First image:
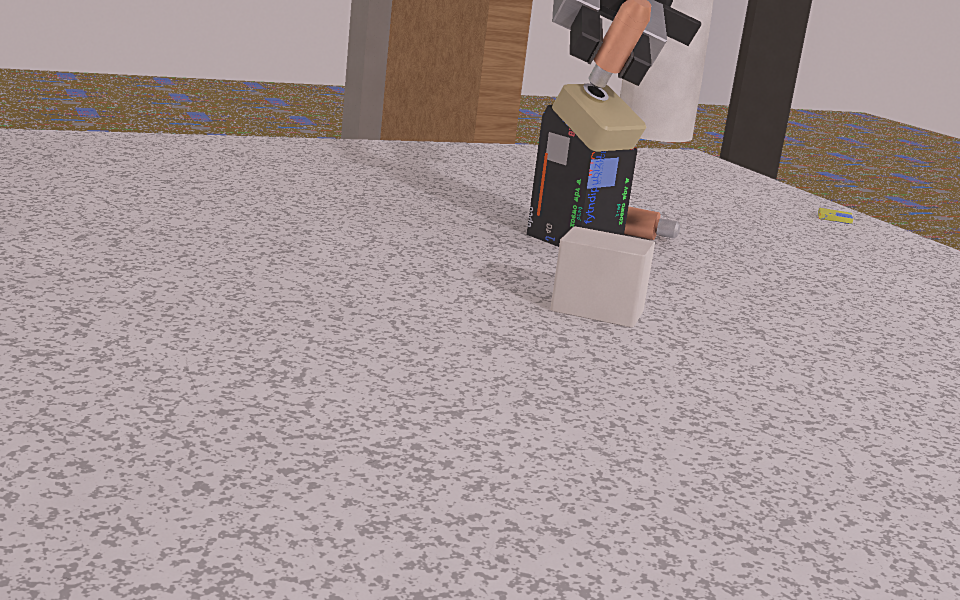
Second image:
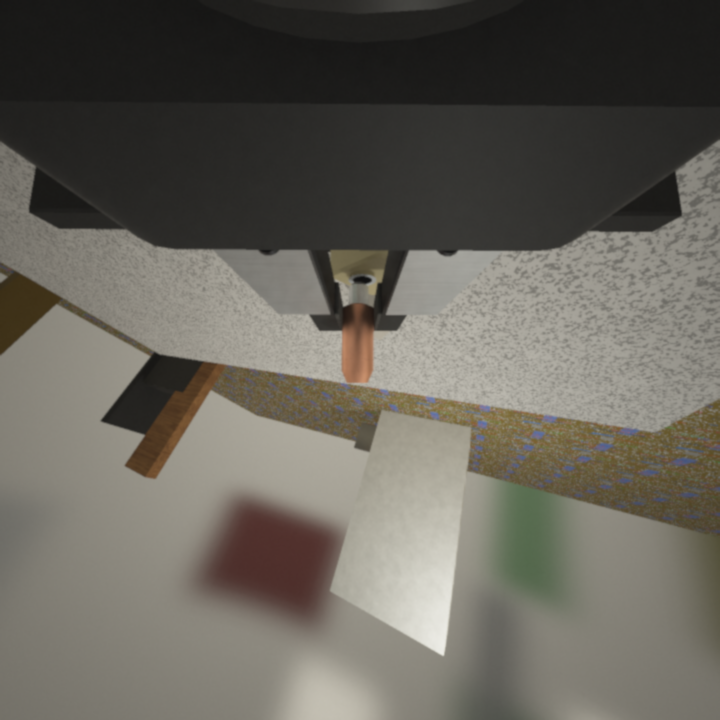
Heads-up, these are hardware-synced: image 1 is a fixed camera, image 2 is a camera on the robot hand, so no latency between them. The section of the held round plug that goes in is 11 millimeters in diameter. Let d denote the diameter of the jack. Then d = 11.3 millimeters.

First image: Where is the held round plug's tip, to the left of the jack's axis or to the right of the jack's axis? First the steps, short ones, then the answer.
Tip at (595, 83), jack at (596, 91)
Gap along the axis ≈ 3.5 mm
Pushed straight in, it lands at (592, 88)
Its miss has a component of 4.2 px to the left
Scale that way ≈ 1.74 px/mm
Offset = 4.2 / 1.74 = 2.4 mm
Answer: left

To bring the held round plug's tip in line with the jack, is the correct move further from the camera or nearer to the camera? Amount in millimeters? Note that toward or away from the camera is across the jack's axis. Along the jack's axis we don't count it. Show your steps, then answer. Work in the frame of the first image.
The first image: tip at (595, 83), jack at (596, 91)
The second image: tip at (358, 284), jack at (362, 280)
Let g be the gap along the axis, d the offset away from the first image's camera, and s the offset to the right in the first image
s ≈ -2.4 mm
In the first image it looks 3.8 mm out along the axis: 0.91 g + 0.41 d = 3.8
In the second image it looks 2.4 mm out along the axis: 0.92 g - 0.39 d + 0.1 s = 2.4
Solving: g = 3.5 mm, d = 1.5 mm
Answer: 1.5 mm nearer

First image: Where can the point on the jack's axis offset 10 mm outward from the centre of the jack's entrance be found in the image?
(604, 77)

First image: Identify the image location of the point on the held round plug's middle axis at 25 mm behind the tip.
(615, 47)

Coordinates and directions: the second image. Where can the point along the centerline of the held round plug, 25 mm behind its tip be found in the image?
(358, 328)

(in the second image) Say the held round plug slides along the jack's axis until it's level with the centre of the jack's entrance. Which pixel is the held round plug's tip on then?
(358, 278)

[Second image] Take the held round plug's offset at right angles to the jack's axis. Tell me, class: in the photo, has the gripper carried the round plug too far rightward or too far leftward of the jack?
It has carried it too far leftward.
